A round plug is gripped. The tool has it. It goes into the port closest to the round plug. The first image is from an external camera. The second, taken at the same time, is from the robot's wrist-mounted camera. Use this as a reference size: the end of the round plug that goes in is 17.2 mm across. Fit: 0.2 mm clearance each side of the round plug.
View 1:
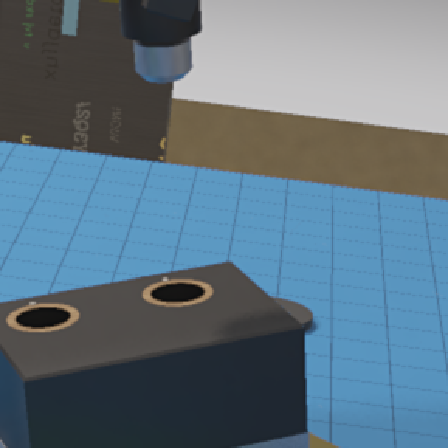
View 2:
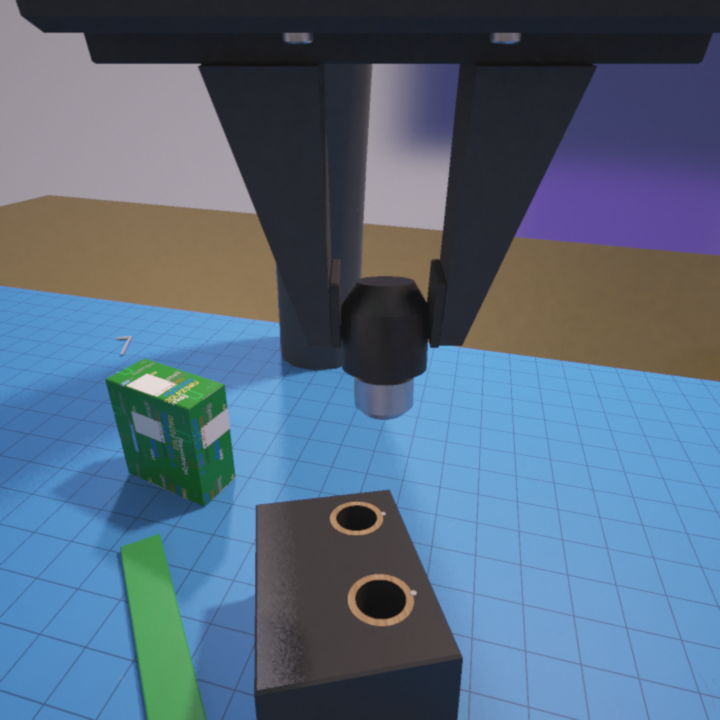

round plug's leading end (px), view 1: (164,76)
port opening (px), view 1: (177,292)
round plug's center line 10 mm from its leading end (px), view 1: (162,44)
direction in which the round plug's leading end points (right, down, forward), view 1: [0.04, 0.89, 0.46]
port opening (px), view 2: (380,598)
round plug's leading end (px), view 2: (383,411)
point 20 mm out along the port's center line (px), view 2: (381,550)
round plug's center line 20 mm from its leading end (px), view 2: (384,345)
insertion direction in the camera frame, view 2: [0.00, 0.94, 0.33]
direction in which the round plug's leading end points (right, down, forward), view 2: [0.00, 0.95, 0.32]
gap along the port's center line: 70.1 mm
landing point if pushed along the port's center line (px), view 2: (380,598)
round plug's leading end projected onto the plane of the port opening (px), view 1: (177,292)
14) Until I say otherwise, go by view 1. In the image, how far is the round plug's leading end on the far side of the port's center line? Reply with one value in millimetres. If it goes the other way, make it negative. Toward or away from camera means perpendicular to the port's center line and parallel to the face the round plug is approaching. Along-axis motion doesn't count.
0.0
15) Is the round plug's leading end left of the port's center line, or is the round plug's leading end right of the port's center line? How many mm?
0.1 mm right
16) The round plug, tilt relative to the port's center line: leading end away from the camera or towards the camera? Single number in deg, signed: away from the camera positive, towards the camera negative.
0
